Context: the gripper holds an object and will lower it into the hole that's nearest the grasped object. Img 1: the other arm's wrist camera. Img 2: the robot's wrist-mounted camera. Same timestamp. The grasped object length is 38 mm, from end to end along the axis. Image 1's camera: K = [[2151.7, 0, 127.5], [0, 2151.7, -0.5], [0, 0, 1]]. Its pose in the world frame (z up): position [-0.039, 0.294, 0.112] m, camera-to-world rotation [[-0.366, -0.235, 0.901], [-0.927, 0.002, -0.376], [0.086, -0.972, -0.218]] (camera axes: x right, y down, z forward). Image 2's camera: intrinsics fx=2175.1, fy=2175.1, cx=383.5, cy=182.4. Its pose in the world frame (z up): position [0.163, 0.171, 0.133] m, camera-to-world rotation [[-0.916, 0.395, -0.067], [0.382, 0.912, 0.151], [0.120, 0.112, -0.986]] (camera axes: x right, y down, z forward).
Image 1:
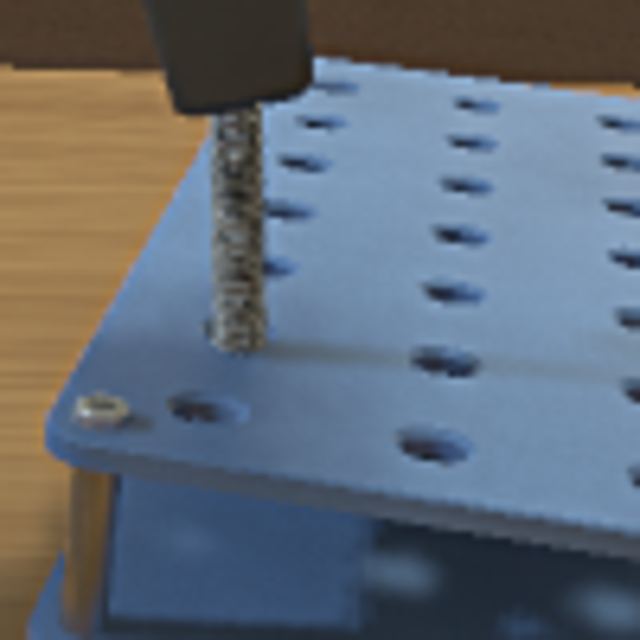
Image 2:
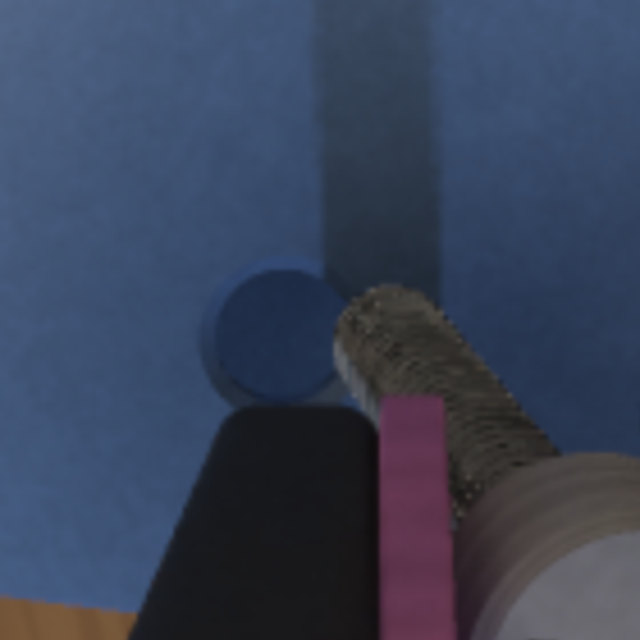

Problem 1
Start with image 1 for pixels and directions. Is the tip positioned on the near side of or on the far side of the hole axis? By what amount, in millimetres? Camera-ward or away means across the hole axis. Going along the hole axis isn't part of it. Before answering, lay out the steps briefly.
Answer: Tip at [240, 342], hole at [238, 330]
Gap along the axis ≈ 0.6 mm
Pushed straight in, it lands at [240, 347]
Its miss has a component of 17.2 px to the near side
Scale that way ≈ 3.33 px/mm
Offset = 17.2 / 3.33 = 5.2 mm
Final answer: Near side, 5.2 mm
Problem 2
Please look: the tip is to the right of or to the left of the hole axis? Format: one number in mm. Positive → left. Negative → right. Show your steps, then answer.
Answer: Tip at [240, 342], hole at [238, 330]
Gap along the axis ≈ 0.6 mm
Pushed straight in, it lands at [240, 347]
Its miss has a component of 3.3 px right
Scale that way ≈ 9.11 px/mm
Offset = 3.3 / 9.11 = 0.4 mm
Final answer: -0.4
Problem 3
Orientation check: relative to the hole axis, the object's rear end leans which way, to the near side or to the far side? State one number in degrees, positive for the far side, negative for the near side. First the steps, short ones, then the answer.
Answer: If it were straight, the object would be seen about 69° from end-on
It's seen about 63° from end-on
Its rear end leans 69 - 63 = 6° to the near side, so its tip points to the far side
Final answer: -6
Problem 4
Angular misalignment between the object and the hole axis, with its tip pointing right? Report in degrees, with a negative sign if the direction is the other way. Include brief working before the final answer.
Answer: Tip at [240, 342]
20 mm back along its center line: [237, 172]
If it were straight, that would be at [259, 167]
The difference has a component of 21.2 px left
At about 9.42 px/mm, that's 21.2 / 9.42 = 2.3 mm
Its rear end leans asin(2.3 / 20) = 7° that way, so its tip points right
Final answer: 7
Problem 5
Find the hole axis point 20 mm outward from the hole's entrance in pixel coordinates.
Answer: [256, 158]
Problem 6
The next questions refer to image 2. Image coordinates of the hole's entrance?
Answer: [284, 339]
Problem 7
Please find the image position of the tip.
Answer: [388, 339]
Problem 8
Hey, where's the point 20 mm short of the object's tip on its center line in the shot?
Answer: [493, 482]
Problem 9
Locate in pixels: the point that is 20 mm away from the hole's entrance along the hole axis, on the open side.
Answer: [321, 428]
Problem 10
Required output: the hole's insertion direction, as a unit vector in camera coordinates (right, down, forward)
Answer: [-0.12, -0.11, 0.99]
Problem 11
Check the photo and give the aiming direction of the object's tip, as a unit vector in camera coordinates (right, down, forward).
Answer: [-0.22, -0.23, 0.95]
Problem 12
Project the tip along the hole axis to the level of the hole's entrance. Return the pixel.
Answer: [387, 337]
